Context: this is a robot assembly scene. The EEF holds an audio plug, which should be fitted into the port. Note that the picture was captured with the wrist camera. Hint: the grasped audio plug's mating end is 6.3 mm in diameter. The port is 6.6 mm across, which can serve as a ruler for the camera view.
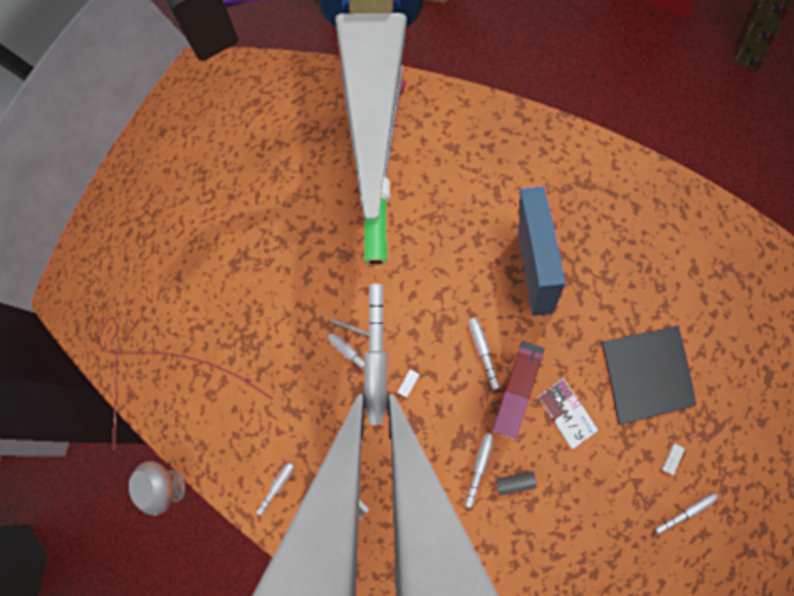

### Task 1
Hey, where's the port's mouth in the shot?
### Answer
(375, 262)
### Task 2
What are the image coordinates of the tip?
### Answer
(376, 284)
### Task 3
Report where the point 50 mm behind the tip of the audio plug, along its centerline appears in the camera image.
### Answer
(376, 397)
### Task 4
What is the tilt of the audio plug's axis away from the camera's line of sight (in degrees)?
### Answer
86°
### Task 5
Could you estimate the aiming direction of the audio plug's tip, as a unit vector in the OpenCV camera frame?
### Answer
[0.00, -0.99, -0.12]
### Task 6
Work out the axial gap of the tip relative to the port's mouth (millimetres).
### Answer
11.6 mm
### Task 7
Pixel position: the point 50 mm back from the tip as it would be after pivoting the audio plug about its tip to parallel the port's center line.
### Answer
(376, 399)
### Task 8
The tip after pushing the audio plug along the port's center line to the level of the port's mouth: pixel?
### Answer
(376, 259)
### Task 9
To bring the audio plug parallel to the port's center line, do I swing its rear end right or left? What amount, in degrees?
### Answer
0°
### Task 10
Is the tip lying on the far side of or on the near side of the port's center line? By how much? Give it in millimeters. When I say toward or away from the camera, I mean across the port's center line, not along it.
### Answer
Can't tell exactly from this view: somewhere between 8.0 mm to the near side and 2.0 mm to the far side. A closer look or another angle would help.
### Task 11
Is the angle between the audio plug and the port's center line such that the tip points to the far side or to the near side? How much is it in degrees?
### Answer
Near side, 13°
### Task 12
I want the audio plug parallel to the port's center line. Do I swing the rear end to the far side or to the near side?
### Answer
Near side
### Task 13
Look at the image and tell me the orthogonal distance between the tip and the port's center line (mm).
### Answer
3.4 mm
